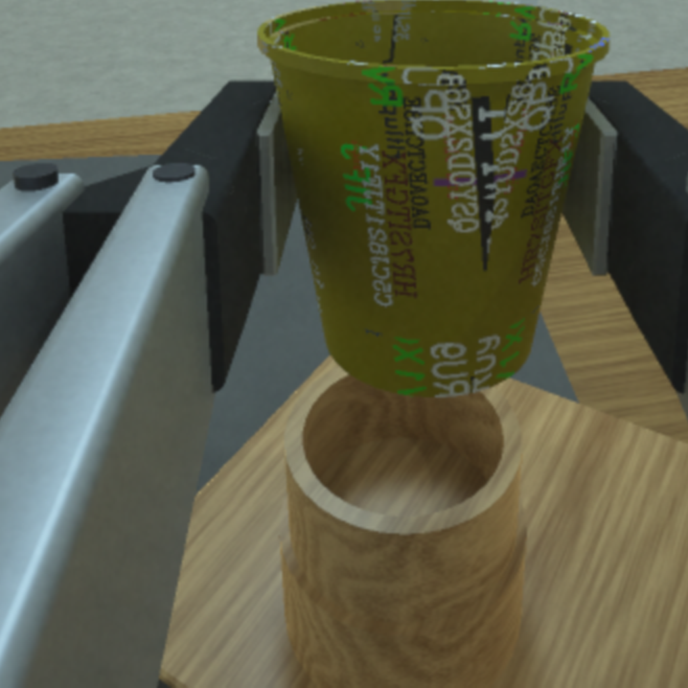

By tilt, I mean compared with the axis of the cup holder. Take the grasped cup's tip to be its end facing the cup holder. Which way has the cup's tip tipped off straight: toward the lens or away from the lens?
Toward the lens, by 6.0°.
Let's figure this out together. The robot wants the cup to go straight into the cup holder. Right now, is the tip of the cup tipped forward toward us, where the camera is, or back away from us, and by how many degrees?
Forward toward us, 6.0 degrees.
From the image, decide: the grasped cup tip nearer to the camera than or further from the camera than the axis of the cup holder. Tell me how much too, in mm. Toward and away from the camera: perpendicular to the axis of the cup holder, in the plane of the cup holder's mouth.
nearer, 15 mm
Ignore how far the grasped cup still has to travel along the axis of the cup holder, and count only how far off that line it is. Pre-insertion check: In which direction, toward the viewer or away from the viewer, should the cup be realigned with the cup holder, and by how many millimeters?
Away from the viewer, 15 mm
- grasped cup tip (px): (427, 332)
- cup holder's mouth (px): (402, 431)
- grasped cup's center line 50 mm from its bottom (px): (431, 40)
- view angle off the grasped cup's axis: 58.3°
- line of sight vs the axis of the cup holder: 46.3°
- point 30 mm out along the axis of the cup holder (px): (403, 303)
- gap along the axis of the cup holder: 35 mm
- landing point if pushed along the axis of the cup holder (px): (425, 492)
